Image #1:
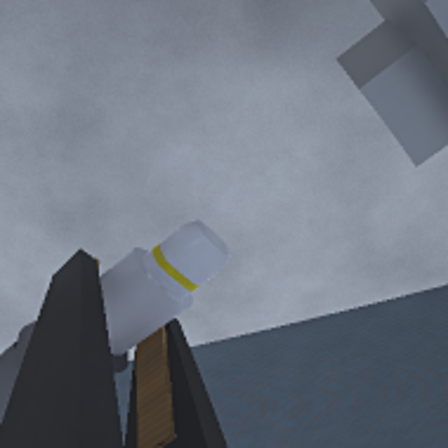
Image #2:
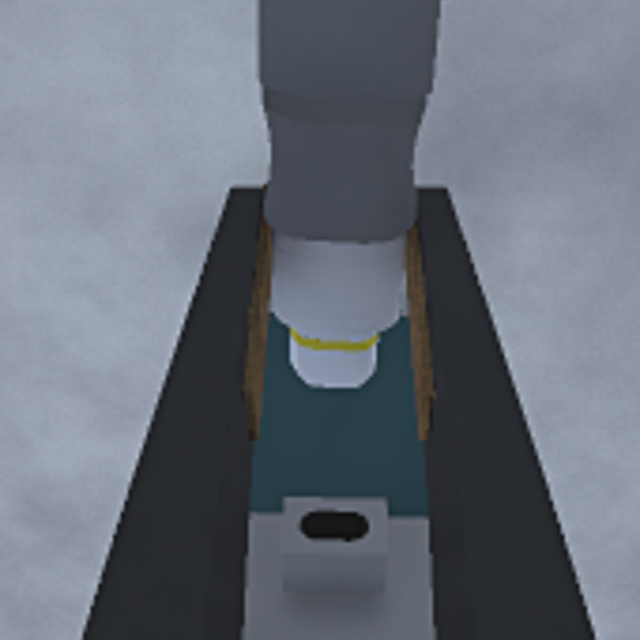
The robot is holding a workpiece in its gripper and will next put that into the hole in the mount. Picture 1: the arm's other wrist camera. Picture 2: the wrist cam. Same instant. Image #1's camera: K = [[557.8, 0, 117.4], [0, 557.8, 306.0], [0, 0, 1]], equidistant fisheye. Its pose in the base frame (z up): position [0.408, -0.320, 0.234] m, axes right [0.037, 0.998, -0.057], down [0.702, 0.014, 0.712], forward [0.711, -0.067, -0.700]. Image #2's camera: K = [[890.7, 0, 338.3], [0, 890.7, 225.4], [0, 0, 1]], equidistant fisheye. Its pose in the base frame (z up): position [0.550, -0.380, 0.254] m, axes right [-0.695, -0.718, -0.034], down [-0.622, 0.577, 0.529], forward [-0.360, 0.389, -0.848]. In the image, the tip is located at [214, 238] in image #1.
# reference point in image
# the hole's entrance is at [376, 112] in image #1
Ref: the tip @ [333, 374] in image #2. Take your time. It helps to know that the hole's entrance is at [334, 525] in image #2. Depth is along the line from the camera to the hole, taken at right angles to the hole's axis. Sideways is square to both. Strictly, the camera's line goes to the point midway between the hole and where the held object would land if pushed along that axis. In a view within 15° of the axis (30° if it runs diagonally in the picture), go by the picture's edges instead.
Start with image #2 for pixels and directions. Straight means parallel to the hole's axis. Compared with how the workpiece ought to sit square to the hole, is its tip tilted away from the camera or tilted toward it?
Away from the camera

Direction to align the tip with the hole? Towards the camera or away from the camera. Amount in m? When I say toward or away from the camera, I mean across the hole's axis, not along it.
away, 0.0019 m

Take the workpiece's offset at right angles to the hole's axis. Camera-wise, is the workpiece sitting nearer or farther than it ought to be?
nearer

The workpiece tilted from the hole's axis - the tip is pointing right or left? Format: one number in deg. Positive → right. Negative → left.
-2

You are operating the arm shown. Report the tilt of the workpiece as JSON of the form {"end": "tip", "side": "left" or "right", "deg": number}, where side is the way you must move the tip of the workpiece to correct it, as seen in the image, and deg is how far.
{"end": "tip", "side": "right", "deg": 2}

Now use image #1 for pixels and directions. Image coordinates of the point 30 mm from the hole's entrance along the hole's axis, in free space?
[260, 198]

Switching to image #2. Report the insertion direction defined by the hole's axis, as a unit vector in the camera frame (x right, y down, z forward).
[0.00, 0.85, 0.53]

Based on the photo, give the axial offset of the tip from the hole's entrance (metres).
0.0431 m

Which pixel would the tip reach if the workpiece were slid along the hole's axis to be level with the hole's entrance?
[334, 532]

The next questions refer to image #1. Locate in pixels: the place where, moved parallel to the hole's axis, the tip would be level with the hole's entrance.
[379, 116]

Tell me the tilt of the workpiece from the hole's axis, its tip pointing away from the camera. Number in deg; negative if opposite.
6

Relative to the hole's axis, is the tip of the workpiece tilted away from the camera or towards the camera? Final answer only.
away
